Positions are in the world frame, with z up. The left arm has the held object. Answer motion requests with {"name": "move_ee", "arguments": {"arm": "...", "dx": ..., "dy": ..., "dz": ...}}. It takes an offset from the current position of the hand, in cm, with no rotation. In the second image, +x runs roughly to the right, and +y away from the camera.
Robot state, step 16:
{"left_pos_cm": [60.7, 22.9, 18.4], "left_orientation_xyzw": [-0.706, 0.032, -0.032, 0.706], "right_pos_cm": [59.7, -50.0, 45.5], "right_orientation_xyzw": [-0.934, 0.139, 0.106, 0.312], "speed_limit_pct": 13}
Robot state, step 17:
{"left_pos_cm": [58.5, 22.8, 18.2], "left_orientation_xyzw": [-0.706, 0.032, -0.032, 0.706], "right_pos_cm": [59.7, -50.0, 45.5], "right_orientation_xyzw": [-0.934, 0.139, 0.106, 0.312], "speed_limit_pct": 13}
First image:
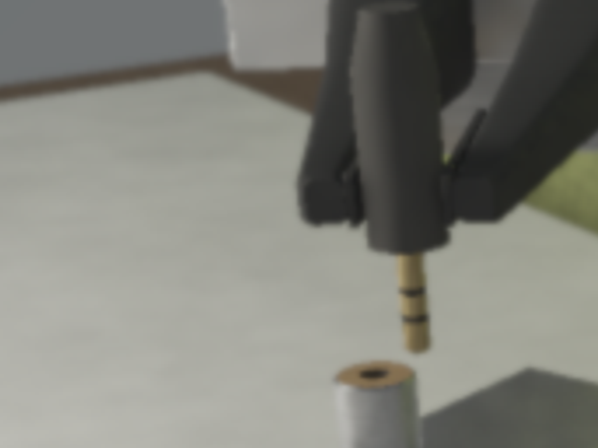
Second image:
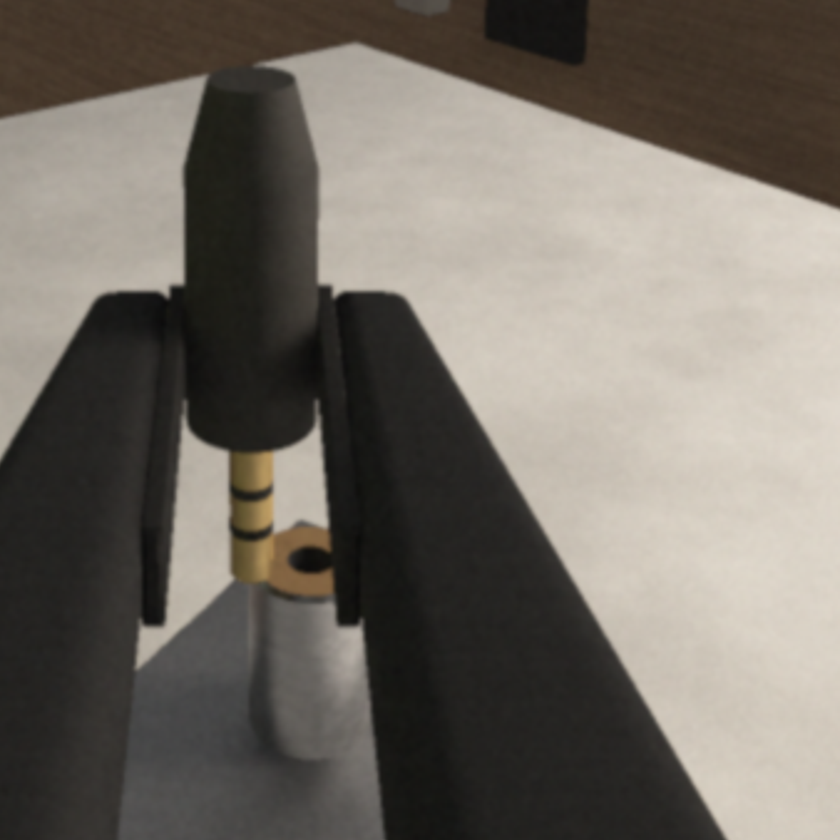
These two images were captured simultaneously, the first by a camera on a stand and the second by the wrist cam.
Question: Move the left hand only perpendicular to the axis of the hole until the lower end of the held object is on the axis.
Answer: {"name": "move_ee", "arguments": {"arm": "left", "dx": 0.5, "dy": 0.4, "dz": 0.0}}
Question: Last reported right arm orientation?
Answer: [-0.934, 0.139, 0.106, 0.312]
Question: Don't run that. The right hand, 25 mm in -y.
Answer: {"name": "move_ee", "arguments": {"arm": "right", "dx": 0.0, "dy": -2.5, "dz": 0.0}}
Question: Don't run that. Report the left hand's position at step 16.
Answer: [60.7, 22.9, 18.4]
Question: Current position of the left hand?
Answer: [58.5, 22.8, 18.2]
